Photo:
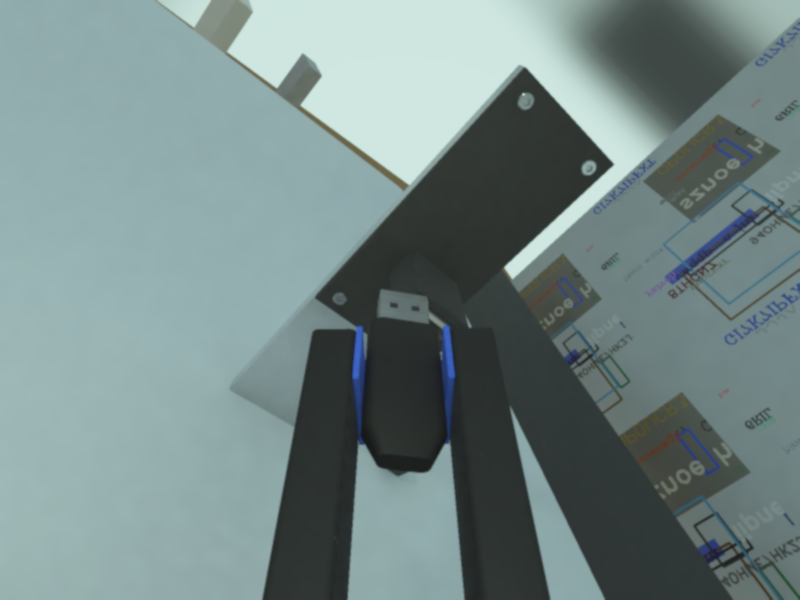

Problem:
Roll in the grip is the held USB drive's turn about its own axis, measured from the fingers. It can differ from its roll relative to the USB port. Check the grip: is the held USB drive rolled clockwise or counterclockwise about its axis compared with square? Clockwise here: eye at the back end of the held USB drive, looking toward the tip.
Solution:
clockwise
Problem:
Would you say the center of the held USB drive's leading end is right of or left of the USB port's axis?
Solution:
left
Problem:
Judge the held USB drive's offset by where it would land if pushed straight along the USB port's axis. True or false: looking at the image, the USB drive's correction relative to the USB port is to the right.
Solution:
True
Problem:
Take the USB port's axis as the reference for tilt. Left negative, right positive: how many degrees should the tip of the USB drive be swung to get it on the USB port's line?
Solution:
-3.6°
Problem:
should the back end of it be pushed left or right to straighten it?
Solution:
right
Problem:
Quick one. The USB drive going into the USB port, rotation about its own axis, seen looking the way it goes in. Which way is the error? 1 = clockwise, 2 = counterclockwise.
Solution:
2
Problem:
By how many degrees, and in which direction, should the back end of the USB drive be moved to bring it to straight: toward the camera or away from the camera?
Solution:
8.9°, toward the camera
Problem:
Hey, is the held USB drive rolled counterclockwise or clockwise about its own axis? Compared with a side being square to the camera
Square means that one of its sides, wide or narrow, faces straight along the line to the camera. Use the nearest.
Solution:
clockwise
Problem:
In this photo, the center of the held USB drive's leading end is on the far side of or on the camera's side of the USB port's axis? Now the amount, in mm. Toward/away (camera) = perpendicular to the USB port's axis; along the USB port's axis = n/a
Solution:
8.5 mm to the camera's side
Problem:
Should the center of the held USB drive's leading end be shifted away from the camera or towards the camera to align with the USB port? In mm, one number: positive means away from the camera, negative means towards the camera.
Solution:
8.5
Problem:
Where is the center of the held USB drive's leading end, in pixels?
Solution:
(402, 299)
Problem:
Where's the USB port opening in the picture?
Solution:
(431, 322)
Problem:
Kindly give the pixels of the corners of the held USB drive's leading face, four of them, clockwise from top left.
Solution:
(380, 288), (427, 296), (423, 309), (377, 302)
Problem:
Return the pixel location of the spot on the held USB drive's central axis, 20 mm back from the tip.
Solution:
(403, 355)
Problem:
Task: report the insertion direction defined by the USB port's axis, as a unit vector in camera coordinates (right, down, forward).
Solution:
[-0.04, -0.50, 0.86]
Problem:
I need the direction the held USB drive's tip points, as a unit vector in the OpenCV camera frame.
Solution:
[0.00, -0.63, 0.77]
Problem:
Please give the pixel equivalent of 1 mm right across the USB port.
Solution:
3.8
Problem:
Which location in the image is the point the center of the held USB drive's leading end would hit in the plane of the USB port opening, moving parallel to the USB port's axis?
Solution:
(402, 298)
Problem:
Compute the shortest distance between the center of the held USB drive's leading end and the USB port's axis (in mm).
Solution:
10.7
